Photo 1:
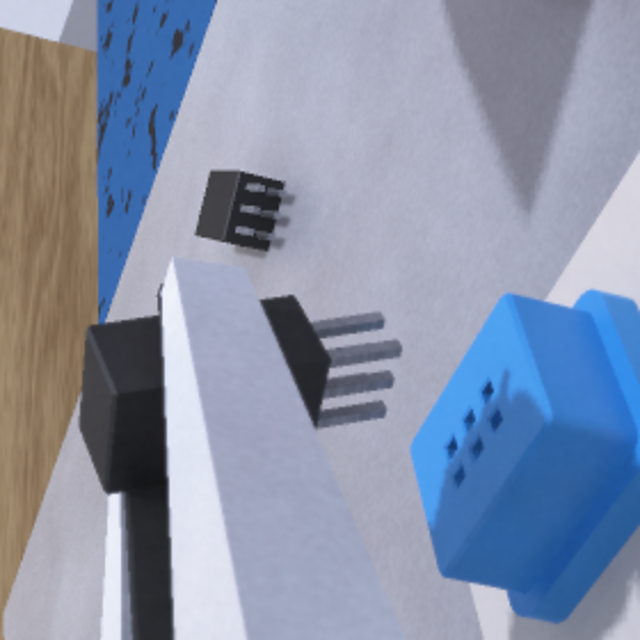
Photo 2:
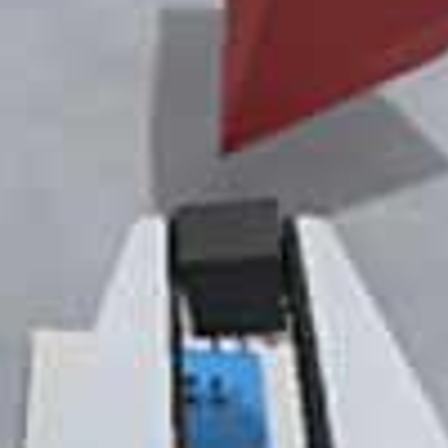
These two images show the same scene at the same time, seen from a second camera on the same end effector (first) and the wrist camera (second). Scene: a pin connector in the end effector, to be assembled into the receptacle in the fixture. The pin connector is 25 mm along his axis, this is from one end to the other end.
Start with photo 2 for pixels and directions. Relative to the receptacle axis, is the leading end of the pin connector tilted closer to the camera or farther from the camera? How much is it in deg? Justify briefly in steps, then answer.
If it were straight, the pin connector would be seen about 45° from end-on
It's seen about 28° from end-on
Its back end leans 45 - 28 = 17° closer to the camera, so its leading end points farther from the camera
Answer: 17° farther
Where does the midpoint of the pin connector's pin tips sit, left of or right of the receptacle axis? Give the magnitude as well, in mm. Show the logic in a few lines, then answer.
Leading end at (242, 336), receptacle at (192, 389)
Gap along the axis ≈ 10.7 mm
Pushed straight in, it lands at (229, 391)
Its miss has a component of 37.3 px right
Scale that way ≈ 7.38 px/mm
Offset = 37.3 / 7.38 = 5.1 mm
Answer: 5.1 mm right
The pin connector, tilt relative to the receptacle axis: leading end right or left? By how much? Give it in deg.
10° right
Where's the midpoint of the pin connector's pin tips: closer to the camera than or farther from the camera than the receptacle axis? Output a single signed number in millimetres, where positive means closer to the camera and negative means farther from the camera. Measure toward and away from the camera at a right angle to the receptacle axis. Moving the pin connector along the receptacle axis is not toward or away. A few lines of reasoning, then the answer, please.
Photo 2: leading end at (242, 336), receptacle at (192, 389)
Photo 1: leading end at (382, 364), receptacle at (471, 434)
Let g be the gap along the axis, d the offset away from photo 2's camera, and s the offset to the right in photo 2
s ≈ 5.1 mm
In photo 2 it looks 7.9 mm out along the axis: 0.67 g + 0.74 d - 0.02 s = 7.9
In photo 1 it looks -4.1 mm across the axis (down is positive): -0.78 d - 0.62 s = -4.1
Solving: g = 10.6 mm, d = 1.2 mm
Answer: -1.2
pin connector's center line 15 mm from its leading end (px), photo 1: (213, 392)
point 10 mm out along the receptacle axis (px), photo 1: (365, 410)
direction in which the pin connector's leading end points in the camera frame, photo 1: [0.97, -0.15, 0.21]
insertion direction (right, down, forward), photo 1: [0.96, 0.21, 0.18]
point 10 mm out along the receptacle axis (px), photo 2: (202, 338)
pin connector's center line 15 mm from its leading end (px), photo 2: (234, 276)
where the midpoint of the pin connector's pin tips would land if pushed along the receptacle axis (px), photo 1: (498, 391)
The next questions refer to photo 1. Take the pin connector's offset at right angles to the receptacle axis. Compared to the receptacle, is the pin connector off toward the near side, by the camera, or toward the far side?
Toward the near side, 3.2 mm.
